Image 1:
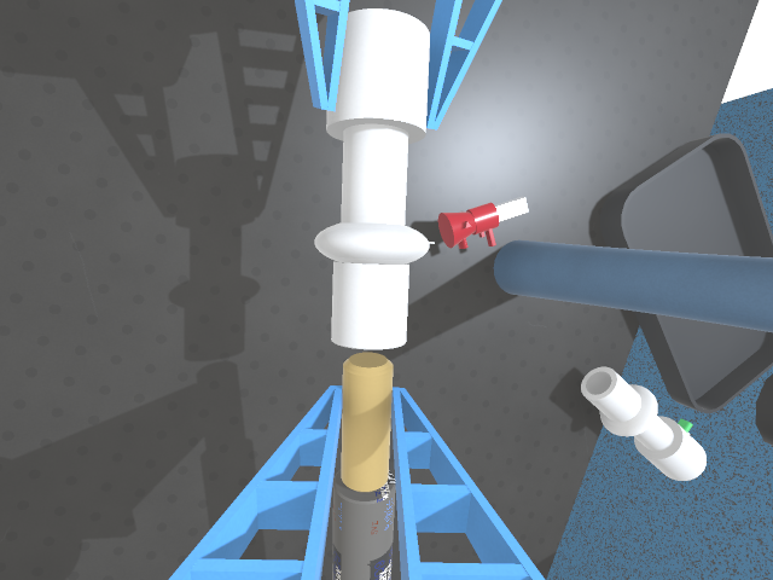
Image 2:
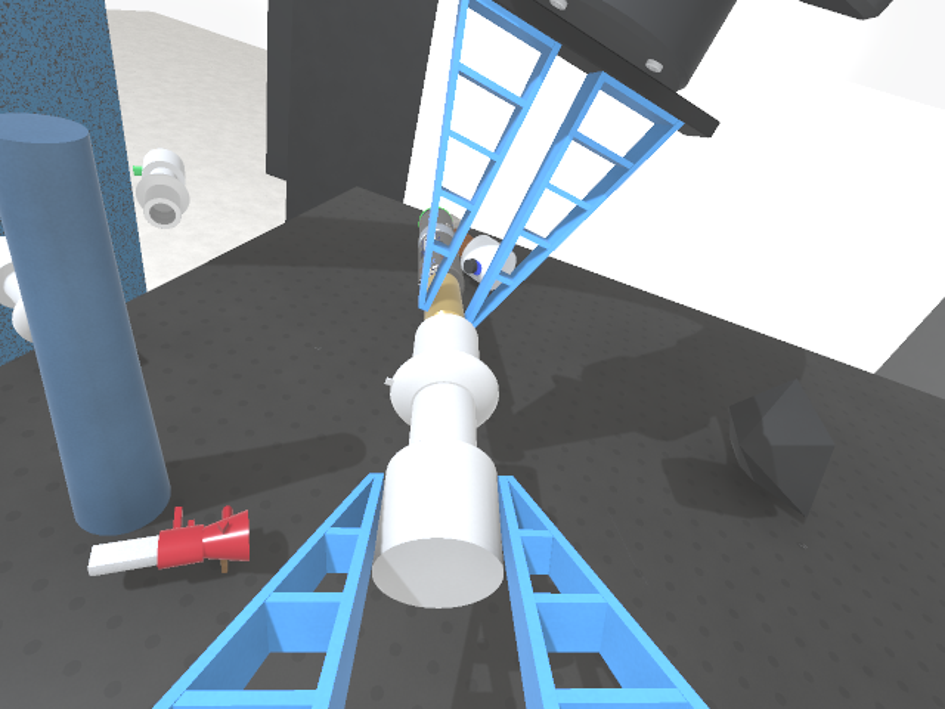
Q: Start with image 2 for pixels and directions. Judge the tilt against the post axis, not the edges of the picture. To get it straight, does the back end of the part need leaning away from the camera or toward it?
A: Toward the camera
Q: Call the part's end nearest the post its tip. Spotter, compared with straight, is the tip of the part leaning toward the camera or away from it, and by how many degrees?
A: Toward the camera, 6.8°
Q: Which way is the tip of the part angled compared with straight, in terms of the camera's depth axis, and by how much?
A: Toward the camera, 6.8°
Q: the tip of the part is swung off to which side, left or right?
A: right
